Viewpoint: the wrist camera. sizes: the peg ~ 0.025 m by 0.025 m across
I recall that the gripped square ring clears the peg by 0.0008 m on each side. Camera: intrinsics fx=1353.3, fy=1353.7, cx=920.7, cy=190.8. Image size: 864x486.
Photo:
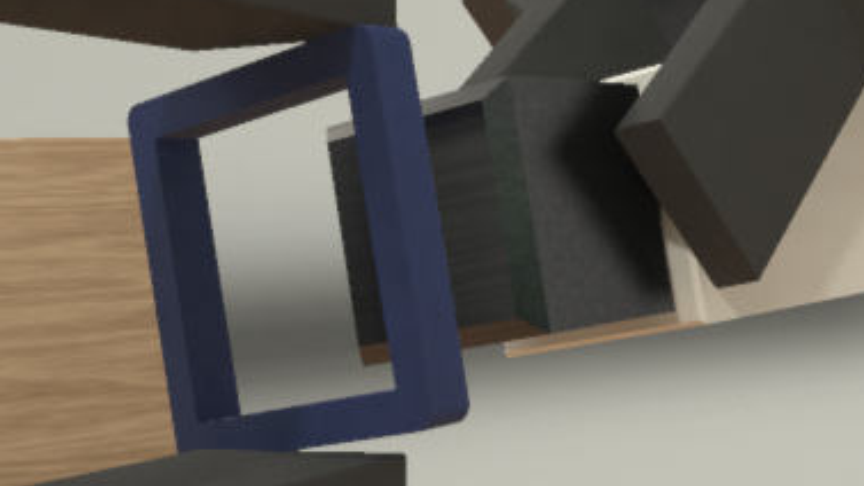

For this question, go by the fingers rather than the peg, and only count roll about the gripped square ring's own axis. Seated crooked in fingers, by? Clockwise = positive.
-8°
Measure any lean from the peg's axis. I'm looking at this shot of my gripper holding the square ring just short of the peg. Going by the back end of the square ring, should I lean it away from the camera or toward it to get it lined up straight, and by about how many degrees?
Toward the camera, 3°
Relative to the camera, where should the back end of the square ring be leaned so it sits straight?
Toward the camera
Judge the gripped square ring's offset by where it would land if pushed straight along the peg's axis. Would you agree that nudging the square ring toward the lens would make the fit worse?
No
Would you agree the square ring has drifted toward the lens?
No
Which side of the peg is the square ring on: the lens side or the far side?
the far side
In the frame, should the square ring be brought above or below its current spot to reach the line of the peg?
Above
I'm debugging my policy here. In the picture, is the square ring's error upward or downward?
Downward
